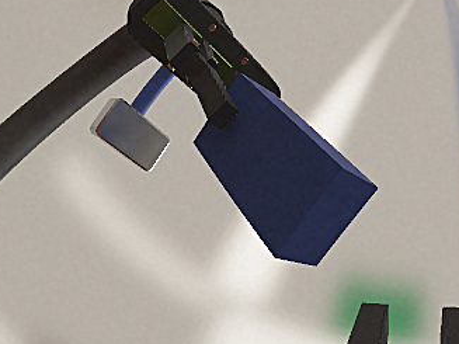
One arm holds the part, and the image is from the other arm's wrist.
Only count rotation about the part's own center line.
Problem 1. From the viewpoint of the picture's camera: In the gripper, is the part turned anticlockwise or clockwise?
Anticlockwise
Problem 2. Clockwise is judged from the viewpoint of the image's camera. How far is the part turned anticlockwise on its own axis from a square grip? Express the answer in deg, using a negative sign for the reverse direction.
11
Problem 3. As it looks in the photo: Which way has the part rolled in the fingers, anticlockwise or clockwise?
Anticlockwise
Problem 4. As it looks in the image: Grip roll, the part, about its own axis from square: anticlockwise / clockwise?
Anticlockwise
